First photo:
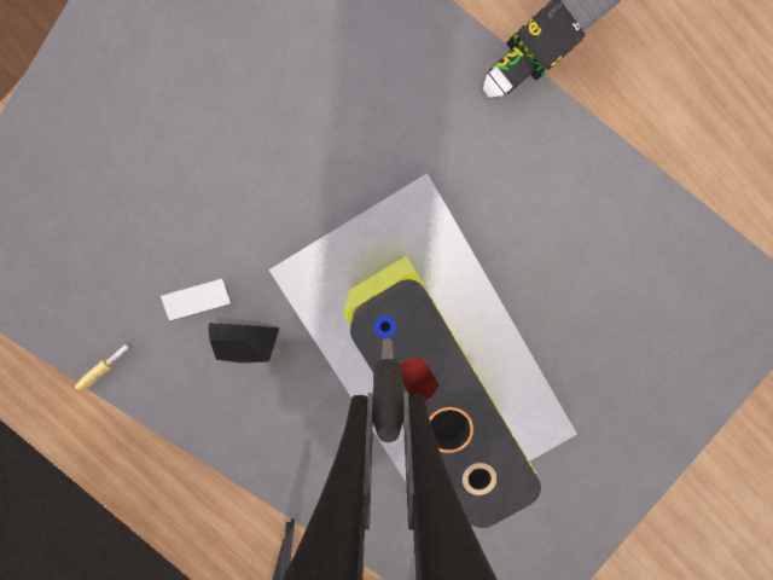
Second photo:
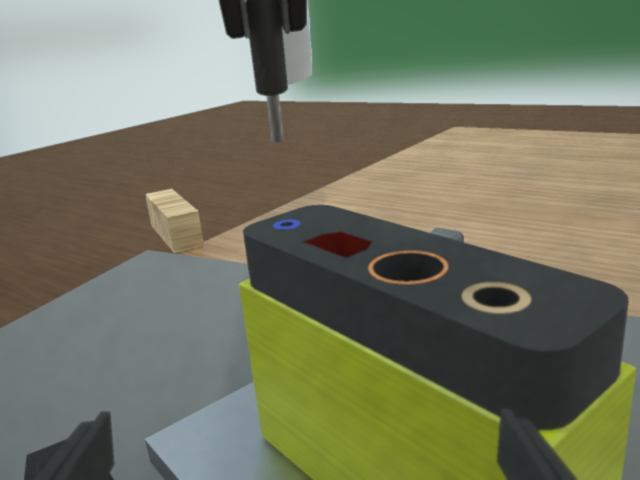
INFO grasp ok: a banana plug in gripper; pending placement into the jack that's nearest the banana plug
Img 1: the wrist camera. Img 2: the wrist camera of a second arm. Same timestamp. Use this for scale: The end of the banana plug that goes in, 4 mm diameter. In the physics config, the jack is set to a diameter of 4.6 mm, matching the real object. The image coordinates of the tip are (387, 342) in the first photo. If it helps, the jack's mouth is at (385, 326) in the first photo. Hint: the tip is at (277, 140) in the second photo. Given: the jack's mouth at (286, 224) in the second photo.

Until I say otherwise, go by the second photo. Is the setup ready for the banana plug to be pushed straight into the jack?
Not yet. Tilt the banana plug's rear end 18° away from the camera, pivoting on its tip. Move the banana plug 1.1 mm towards the camera. Then guide it straight in.
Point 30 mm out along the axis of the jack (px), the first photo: (386, 345)
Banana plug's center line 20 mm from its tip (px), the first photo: (387, 373)
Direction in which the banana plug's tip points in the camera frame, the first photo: [0.00, -0.46, 0.89]
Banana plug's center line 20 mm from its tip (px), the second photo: (271, 82)
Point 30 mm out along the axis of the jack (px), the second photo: (276, 137)
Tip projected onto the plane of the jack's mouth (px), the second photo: (287, 223)
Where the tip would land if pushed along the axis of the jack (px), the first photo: (385, 324)
